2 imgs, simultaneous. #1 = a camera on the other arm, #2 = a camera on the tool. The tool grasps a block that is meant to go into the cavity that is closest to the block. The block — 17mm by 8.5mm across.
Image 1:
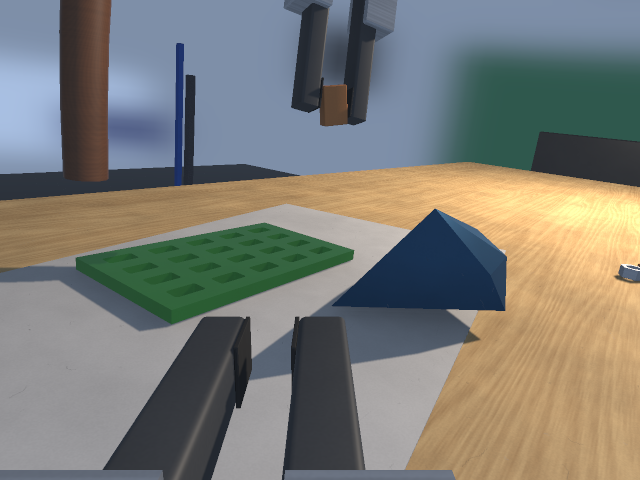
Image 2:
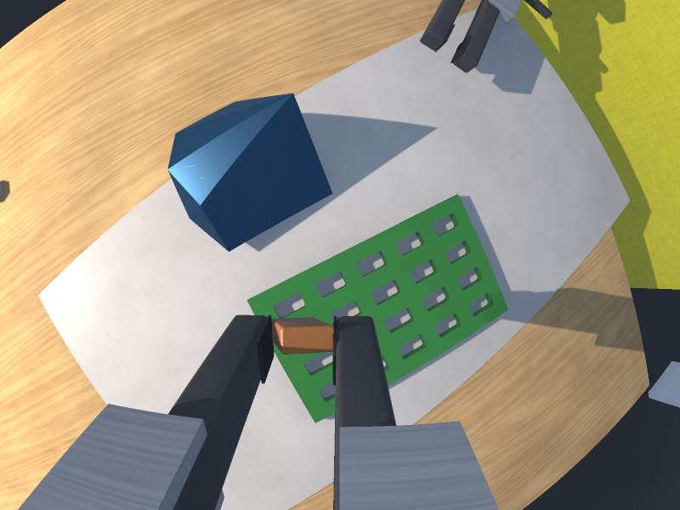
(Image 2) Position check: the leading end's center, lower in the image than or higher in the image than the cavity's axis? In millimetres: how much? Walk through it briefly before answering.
Leading end at (293, 328), cavity at (289, 306)
Gap along the axis ≈ 88.1 mm
Pushed straight in, it lands at (290, 305)
Its miss has a component of 0.7 px up in the image
Scale that way ≈ 1.61 px/mm
Offset = 0.7 / 1.61 = 0.4 mm
Answer: Higher, 0.4 mm
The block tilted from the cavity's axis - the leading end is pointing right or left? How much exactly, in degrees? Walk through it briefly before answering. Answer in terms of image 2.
Leading end at (293, 328)
20 mm back along its center line: (304, 337)
If it were straight, that would be at (294, 339)
The difference has a component of 10.7 px right
At about 3.13 px/mm, that's 10.7 / 3.13 = 3.4 mm
Its rear end leans asin(3.4 / 20) = 10° that way, so its leading end points left
Answer: Left, 10°
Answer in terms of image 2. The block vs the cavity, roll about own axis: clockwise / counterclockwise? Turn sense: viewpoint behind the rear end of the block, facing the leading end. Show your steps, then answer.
Across its leading end, its midline runs from (292, 318) to (293, 338)
Matched to the cavity, that would run from (288, 320) to (297, 337)
So it's rolled about 27° clockwise
Answer: Clockwise
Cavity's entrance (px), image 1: (320, 250)
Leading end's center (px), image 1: (333, 124)
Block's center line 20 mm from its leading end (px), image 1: (333, 93)
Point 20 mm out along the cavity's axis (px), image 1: (323, 223)
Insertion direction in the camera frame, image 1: [-0.10, 0.96, 0.27]
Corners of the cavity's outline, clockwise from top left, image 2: (272, 305), (299, 292), (306, 306), (279, 319)
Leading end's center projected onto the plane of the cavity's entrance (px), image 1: (320, 250)
